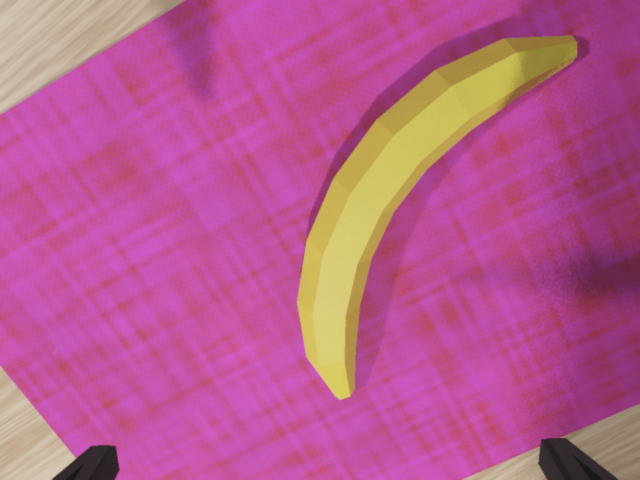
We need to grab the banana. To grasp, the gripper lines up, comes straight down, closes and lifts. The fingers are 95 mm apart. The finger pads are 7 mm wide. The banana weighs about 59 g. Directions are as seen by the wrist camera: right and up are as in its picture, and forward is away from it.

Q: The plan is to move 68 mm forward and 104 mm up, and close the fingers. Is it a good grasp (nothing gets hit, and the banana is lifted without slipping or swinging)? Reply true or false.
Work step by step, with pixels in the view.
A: Open fingertips: (189, 83) and (460, 77)
Their height above the table: 14 mm
Way in: a finger hits the banana at (466, 87).
Answer: false
